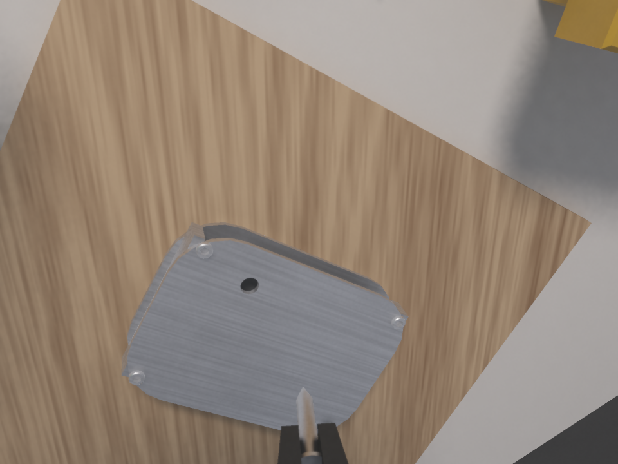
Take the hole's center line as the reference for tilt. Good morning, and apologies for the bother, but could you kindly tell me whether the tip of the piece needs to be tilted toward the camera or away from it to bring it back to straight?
Toward
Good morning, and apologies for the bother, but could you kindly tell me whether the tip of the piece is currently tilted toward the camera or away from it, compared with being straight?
Away
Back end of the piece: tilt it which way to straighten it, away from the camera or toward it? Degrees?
Away from the camera, 14°
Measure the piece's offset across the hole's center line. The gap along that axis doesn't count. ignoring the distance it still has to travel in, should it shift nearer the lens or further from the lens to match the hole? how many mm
nearer the lens, 1.9 mm
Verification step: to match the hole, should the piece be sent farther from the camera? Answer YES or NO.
NO
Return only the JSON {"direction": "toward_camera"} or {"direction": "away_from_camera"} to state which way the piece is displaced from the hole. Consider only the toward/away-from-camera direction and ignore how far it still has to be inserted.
{"direction": "away_from_camera"}
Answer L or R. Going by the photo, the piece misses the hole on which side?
R
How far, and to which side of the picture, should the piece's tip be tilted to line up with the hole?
8° to the left
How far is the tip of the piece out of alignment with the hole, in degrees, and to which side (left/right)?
8 degrees, right
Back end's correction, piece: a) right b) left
a
